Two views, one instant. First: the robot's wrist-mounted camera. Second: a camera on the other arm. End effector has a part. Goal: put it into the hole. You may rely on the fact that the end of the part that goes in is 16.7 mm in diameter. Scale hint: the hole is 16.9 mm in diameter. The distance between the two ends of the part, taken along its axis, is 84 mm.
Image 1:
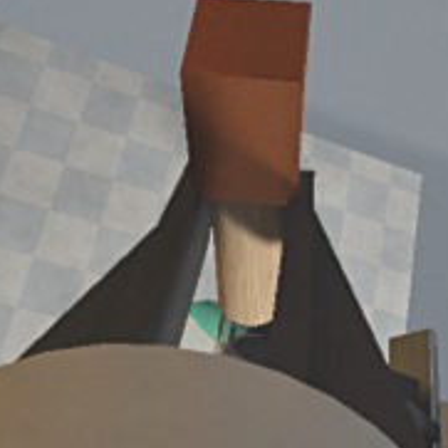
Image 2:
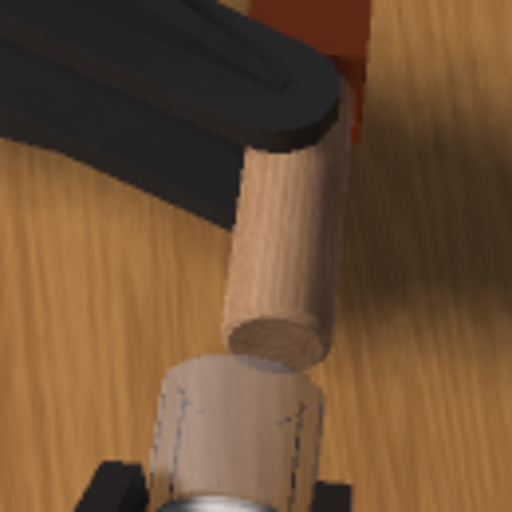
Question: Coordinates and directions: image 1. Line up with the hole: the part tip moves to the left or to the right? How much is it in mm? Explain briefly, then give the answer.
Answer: Tip at (251, 298), hole at (263, 332)
Gap along the axis ≈ 10.3 mm
Pushed straight in, it lands at (246, 318)
Its miss has a component of 19.6 px to the left
Scale that way ≈ 3.91 px/mm
Offset = 19.6 / 3.91 = 5.0 mm
So: 5.0 mm right
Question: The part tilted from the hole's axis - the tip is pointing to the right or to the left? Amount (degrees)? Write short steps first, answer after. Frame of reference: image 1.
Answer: Tip at (251, 298)
50 mm back along its center line: (250, 167)
If it were straight, that would be at (282, 169)
The difference has a component of 31.4 px to the left
At about 5.03 px/mm, that's 31.4 / 5.03 = 6.2 mm
Its back end leans asin(6.2 / 50) = 7° that way, so its tip points to the right
So: 7° right
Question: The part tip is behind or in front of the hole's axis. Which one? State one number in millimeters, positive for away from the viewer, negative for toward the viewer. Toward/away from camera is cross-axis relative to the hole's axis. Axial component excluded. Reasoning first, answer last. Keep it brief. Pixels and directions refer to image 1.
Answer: Image 1: tip at (251, 298), hole at (263, 332)
Image 2: tip at (275, 346), hole at (244, 392)
Let g be the gap along the axis, d the offset away from image 1's camera, and s the offset to the right in image 1
s ≈ -5.0 mm
In image 1 it looks 7.4 mm out along the axis: 0.49 g + 0.87 d + 0.02 s = 7.4
In image 2 it looks 7.3 mm out along the axis: 0.9 g + 0.08 d + 0.44 s = 7.3
Solving: g = 10.3 mm, d = 2.8 mm
So: 2.8
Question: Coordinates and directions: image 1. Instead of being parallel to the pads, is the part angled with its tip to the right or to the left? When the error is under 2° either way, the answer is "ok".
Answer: ok
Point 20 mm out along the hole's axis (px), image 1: (274, 292)
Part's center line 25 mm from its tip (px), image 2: (290, 217)
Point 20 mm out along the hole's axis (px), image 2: (259, 271)
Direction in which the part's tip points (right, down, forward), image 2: [-0.09, 0.87, -0.48]
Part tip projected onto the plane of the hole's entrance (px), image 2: (268, 409)
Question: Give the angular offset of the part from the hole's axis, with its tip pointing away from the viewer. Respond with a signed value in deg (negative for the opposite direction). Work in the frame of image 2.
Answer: -7
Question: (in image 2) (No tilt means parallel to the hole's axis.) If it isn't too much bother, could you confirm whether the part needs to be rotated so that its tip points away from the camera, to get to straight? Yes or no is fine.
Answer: Yes
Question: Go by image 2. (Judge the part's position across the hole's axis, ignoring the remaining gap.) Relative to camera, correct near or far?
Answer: Near
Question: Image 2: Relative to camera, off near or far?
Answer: Far
